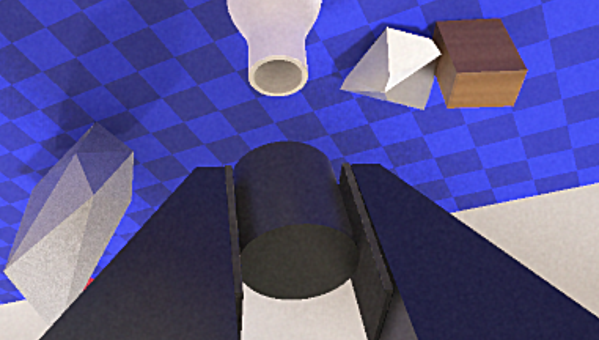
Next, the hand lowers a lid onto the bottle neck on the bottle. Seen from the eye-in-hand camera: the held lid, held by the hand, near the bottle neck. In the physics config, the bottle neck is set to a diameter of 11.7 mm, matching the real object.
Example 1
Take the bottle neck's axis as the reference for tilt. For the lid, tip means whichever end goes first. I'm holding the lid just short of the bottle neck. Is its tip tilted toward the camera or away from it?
Away from the camera.
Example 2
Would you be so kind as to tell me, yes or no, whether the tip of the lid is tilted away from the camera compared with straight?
Yes
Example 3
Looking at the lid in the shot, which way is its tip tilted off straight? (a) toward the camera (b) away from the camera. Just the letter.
b
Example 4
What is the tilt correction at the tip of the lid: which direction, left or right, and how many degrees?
Right, 6.0°
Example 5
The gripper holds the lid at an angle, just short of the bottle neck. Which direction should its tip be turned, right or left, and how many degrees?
Right, 6.0 degrees
